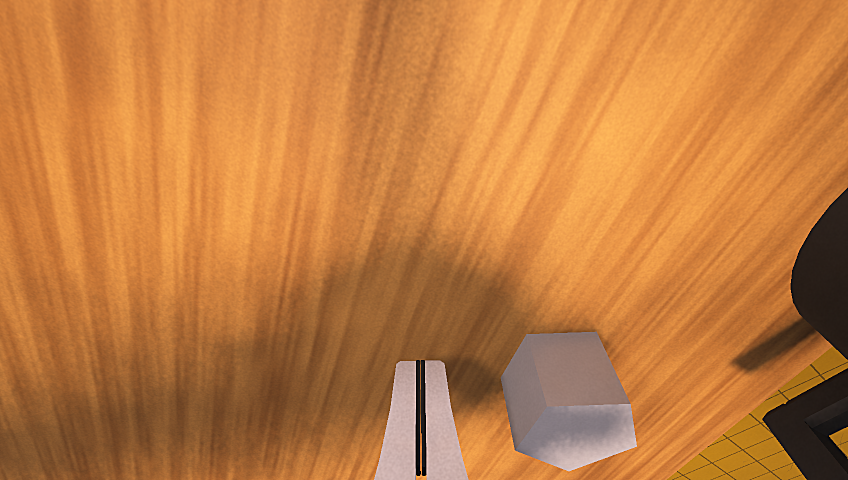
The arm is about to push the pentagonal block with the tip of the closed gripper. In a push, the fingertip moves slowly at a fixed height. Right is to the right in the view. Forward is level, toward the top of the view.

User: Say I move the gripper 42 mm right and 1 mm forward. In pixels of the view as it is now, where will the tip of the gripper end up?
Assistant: [561, 361]

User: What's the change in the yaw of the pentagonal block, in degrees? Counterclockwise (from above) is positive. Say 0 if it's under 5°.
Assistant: -37

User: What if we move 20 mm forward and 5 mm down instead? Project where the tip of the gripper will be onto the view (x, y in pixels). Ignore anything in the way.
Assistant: [419, 304]

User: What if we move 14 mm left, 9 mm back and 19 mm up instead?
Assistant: [369, 443]
